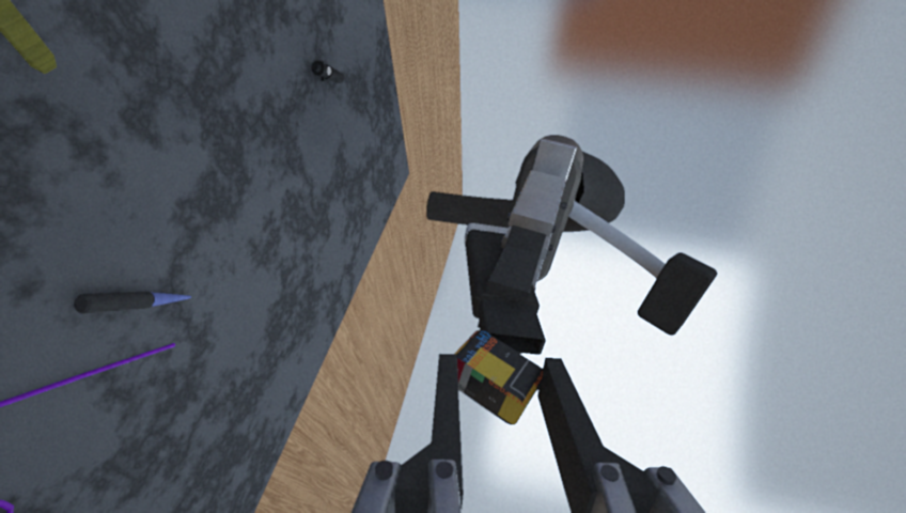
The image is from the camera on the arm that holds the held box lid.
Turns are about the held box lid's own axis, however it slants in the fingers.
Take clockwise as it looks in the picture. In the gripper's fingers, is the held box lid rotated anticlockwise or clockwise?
clockwise
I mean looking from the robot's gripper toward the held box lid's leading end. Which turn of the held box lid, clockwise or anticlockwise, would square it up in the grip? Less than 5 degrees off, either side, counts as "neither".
anticlockwise
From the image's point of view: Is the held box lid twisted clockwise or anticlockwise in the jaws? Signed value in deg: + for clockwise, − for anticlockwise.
10
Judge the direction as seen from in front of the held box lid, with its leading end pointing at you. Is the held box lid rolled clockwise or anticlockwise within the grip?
anticlockwise
